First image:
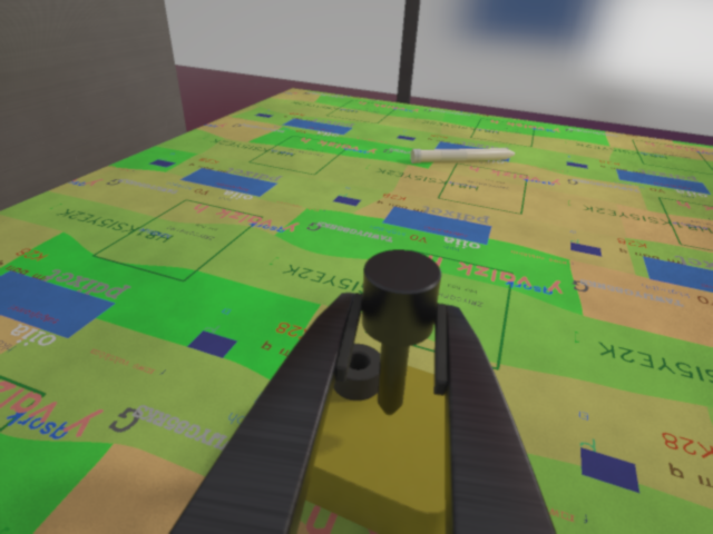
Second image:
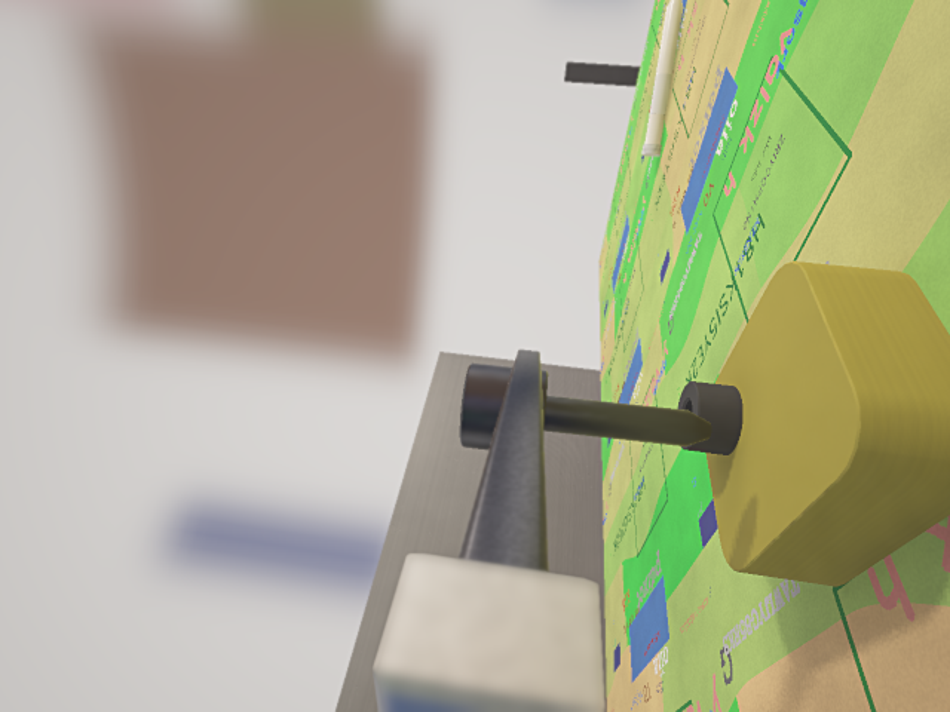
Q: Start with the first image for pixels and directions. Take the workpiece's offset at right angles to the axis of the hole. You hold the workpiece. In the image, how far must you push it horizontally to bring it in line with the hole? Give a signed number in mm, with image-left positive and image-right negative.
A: +12.3 mm
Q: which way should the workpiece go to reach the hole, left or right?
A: left
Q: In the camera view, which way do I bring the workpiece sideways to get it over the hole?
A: To the left
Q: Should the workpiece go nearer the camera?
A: No
